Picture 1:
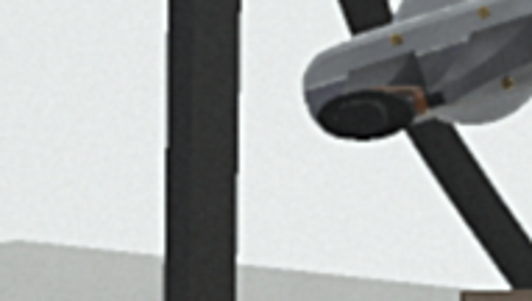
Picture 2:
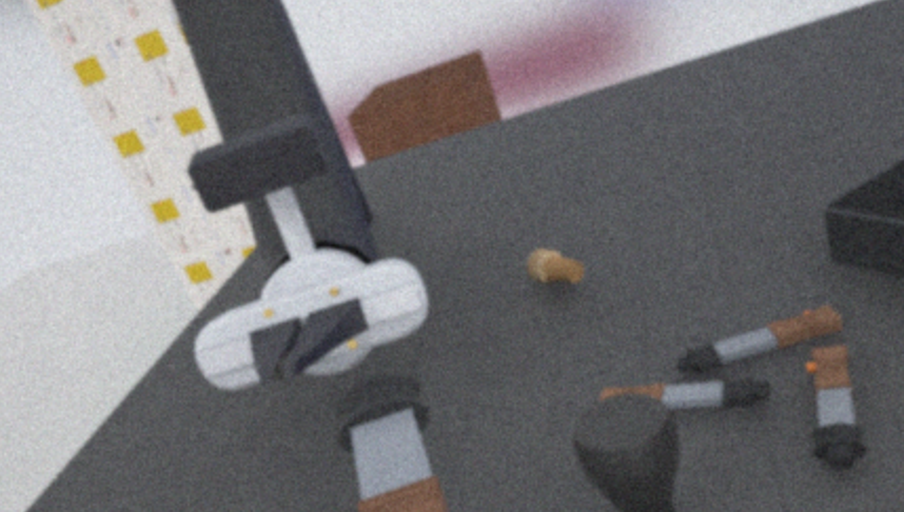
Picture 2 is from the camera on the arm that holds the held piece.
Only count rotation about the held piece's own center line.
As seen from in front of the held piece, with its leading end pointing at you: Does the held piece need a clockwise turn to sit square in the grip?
no
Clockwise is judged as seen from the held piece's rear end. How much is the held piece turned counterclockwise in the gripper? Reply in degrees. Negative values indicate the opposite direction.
16
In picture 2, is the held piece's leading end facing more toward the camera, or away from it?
away
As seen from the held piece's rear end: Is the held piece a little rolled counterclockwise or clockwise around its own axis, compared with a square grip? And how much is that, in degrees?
16° counterclockwise
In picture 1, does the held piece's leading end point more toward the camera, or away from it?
toward
